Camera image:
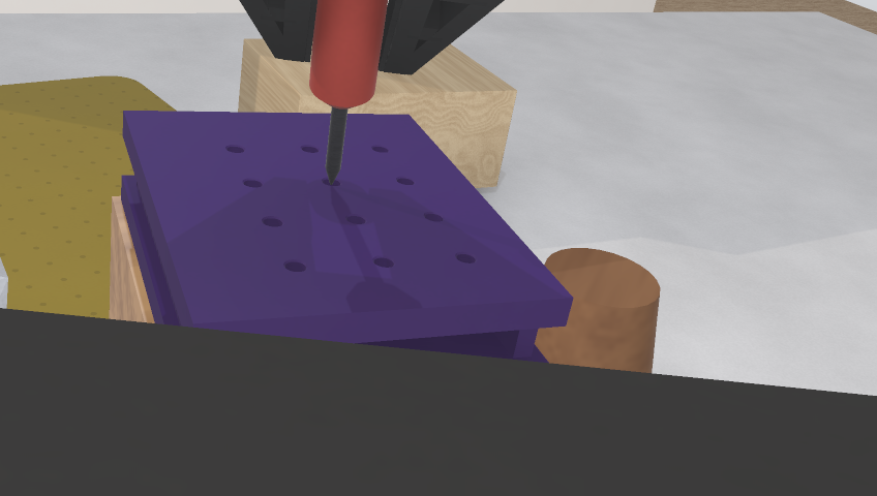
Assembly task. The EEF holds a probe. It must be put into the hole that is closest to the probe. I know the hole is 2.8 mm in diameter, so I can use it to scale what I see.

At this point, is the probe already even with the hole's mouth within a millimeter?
yes
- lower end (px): (331, 184)
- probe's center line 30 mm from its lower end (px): (349, 22)
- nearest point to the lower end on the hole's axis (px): (332, 180)
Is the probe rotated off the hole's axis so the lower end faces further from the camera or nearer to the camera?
further
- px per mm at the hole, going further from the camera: 2.7
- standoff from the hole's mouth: 0.2 mm
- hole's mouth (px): (331, 181)
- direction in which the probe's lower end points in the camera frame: [-0.16, 0.68, 0.72]
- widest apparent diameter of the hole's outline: 18 px
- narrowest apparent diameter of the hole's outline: 7 px
